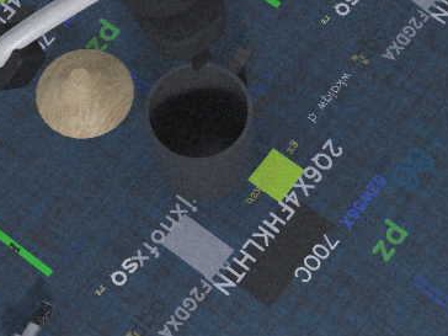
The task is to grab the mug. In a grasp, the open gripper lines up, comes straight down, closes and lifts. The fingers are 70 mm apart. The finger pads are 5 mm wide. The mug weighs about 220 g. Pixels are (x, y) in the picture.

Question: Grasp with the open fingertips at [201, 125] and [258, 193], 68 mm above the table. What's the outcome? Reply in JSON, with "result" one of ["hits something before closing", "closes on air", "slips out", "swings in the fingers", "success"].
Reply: {"result": "success"}
